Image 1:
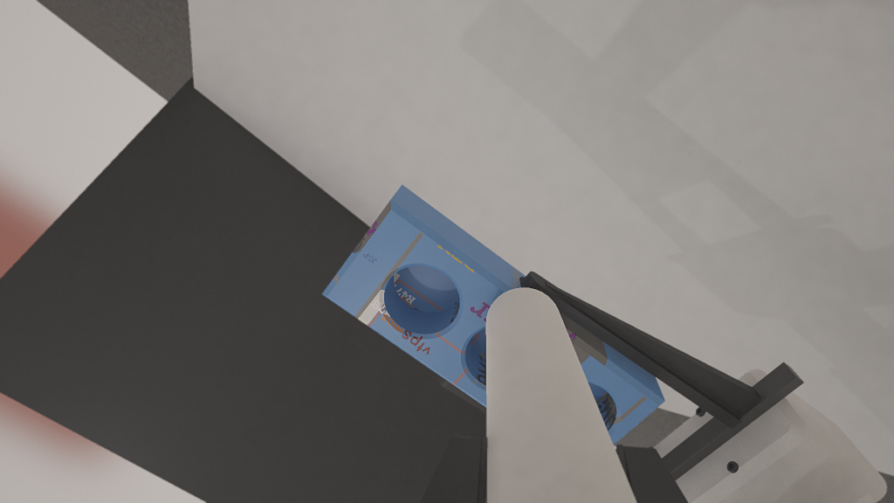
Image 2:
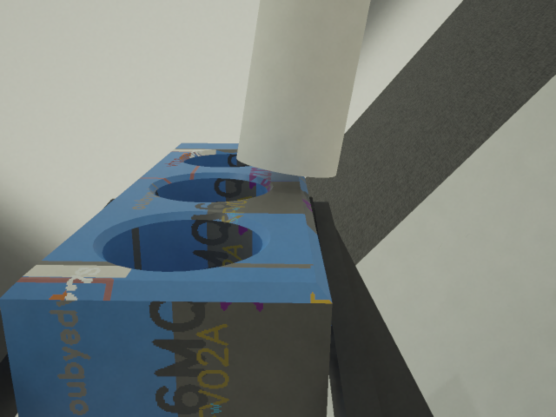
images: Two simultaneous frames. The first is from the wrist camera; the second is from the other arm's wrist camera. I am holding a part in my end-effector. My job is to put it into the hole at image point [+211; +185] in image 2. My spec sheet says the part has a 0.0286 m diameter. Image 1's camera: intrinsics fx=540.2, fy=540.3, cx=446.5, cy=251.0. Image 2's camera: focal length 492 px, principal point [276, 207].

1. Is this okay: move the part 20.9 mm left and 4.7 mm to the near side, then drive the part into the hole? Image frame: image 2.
Not yet. Tilt the part's rear end 9 degrees left and 3 degrees to the near side, pivoting on its leading end. Then make that move, and push it straight in.
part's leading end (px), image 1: [523, 323]
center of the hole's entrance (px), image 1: [502, 359]
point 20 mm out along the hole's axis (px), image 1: [500, 389]
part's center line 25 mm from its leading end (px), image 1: [528, 349]
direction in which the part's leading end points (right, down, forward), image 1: [0.07, -0.22, 0.97]
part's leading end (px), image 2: [286, 165]
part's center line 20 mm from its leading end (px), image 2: [298, 94]
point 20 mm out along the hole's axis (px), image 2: [209, 112]
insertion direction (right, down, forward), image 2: [-0.01, 0.96, 0.29]
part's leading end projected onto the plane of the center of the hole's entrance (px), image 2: [286, 181]
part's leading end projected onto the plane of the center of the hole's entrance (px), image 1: [523, 317]
